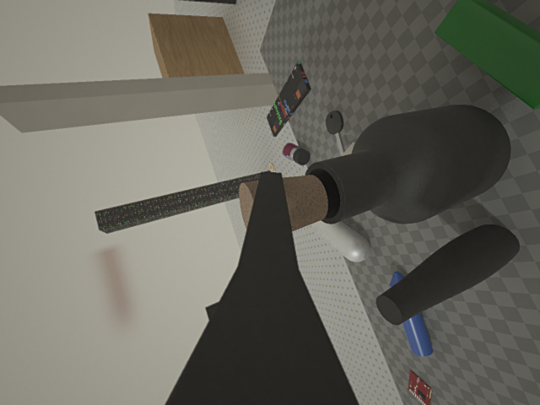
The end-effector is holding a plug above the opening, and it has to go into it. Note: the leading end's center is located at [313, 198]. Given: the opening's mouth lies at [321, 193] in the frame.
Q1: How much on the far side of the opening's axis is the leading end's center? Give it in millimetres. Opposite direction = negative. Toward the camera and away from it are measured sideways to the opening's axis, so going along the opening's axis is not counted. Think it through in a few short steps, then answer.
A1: Leading end at [313, 198], opening at [321, 193]
Gap along the axis ≈ 7.4 mm
Pushed straight in, it lands at [325, 194]
Its miss has a component of 3.2 px towards the camera
Scale that way ≈ 1.14 px/mm
Offset = 3.2 / 1.14 = 2.8 mm
Answer: -2.8
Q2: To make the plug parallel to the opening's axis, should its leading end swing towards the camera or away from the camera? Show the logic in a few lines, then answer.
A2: If it were straight, the plug would be seen about 57° from end-on
It's seen about 60° from end-on
Its tail end leans 60 - 57 = 3° away from the camera, so its leading end points towards the camera
Answer: Away
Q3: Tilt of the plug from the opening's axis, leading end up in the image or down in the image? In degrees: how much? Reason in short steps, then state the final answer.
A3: Leading end at [313, 198]
30 mm back along its center line: [259, 210]
If it were straight, that would be at [261, 214]
The difference has a component of 4.1 px up in the image
At about 2.15 px/mm, that's 4.1 / 2.15 = 1.9 mm
Its tail end leans asin(1.9 / 30) = 4° that way, so its leading end points down in the image
Answer: Down, 4°
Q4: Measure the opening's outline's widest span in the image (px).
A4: 52 px
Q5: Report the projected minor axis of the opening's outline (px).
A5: 31 px
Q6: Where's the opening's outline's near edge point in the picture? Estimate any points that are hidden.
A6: [338, 188]
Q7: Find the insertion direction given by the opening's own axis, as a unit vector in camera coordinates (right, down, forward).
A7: [0.88, -0.26, 0.39]
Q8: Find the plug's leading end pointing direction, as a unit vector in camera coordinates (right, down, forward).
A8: [0.92, -0.21, 0.33]
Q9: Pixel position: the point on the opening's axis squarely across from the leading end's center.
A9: [310, 197]
